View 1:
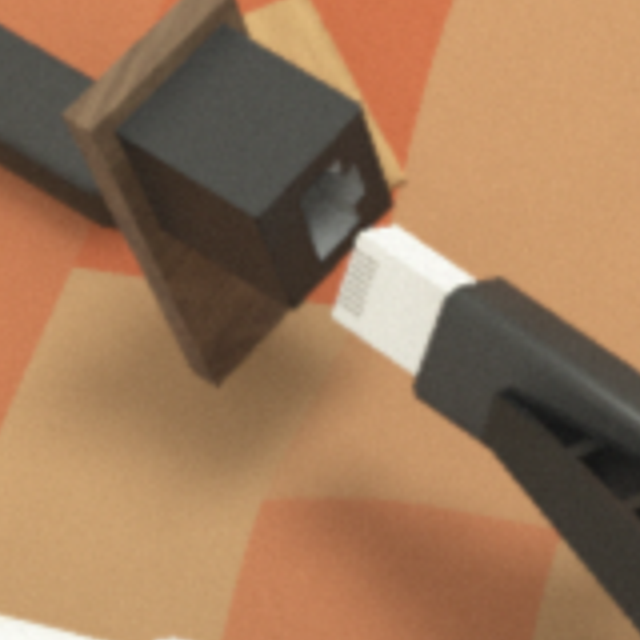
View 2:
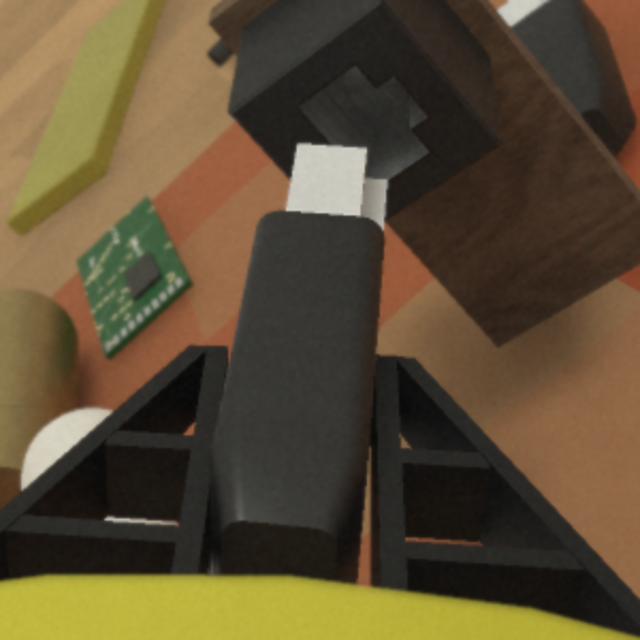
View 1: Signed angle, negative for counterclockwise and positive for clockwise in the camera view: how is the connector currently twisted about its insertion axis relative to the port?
41°
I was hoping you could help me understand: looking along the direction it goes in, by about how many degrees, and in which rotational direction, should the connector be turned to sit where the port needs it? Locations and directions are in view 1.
41° counterclockwise
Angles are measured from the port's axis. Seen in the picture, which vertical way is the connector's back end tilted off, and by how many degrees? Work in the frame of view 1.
Down, 3°
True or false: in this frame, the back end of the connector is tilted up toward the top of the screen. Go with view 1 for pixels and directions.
False
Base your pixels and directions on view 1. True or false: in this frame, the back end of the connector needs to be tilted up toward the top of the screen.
True
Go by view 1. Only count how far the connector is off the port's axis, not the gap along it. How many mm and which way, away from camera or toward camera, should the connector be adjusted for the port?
2 mm away from the camera.
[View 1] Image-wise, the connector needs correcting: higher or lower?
Higher
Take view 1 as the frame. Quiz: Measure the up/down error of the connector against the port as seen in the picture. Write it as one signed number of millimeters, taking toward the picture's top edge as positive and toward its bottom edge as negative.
-4 mm
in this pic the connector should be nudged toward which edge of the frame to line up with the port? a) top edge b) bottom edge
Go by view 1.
a
